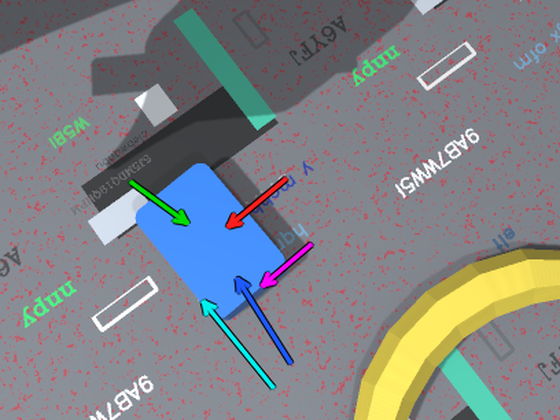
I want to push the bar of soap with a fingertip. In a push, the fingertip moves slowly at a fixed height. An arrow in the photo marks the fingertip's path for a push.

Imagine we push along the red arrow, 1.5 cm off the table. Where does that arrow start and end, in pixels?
From (285, 179) to (228, 226)

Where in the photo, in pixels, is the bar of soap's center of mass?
(213, 241)

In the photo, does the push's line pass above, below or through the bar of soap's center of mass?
Through it

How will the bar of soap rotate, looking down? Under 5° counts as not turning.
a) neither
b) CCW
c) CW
a
